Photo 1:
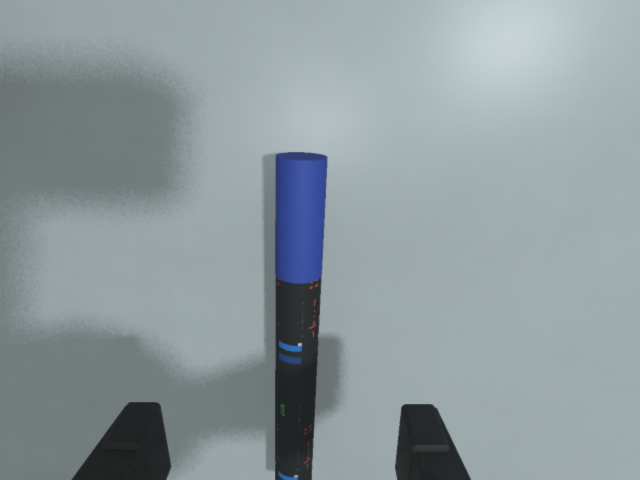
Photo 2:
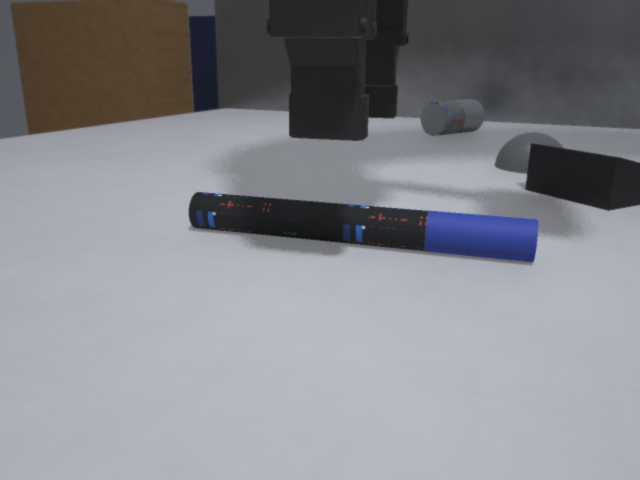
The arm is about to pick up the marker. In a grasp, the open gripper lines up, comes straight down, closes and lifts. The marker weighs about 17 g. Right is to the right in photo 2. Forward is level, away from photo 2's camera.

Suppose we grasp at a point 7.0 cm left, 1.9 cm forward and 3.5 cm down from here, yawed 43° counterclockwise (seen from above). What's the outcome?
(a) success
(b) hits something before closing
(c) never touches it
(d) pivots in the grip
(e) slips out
e
